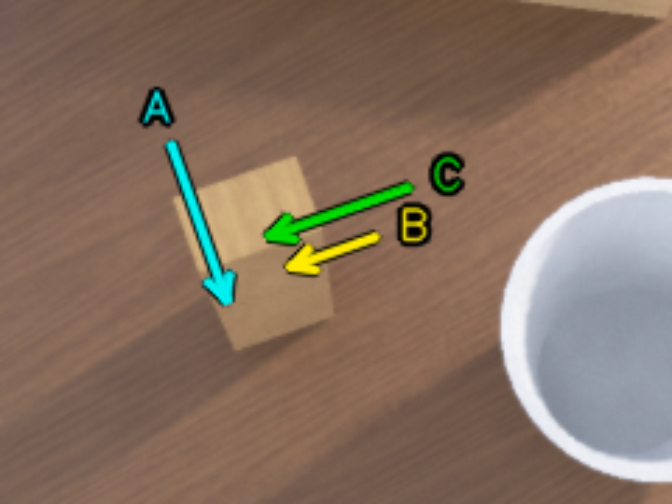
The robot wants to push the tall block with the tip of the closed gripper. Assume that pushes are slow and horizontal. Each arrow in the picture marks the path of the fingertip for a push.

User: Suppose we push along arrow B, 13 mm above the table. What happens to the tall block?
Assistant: It slides, and turns counterclockwise by about 25° (seen from above).
